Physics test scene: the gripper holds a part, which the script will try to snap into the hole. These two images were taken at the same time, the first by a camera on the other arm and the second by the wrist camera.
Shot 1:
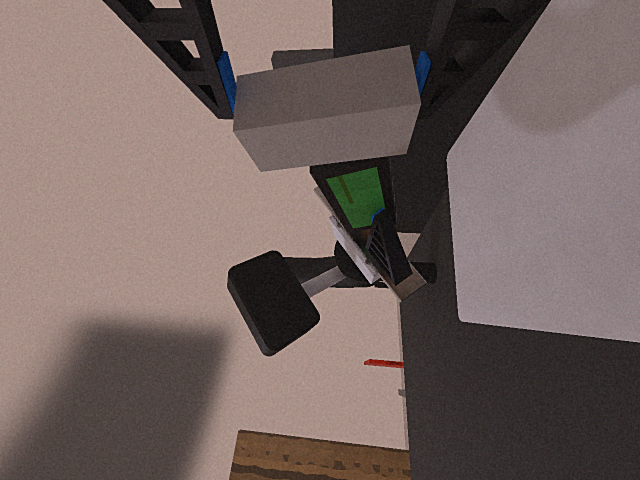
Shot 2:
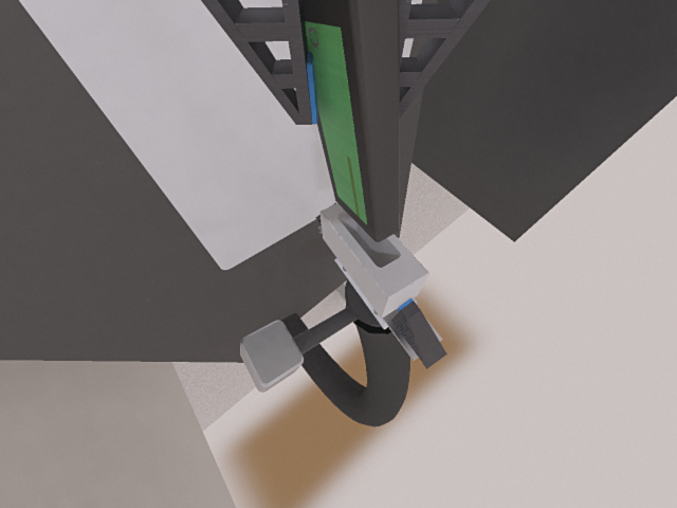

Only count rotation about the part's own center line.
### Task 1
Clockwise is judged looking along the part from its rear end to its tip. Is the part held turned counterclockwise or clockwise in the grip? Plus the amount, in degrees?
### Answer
30 deg counterclockwise
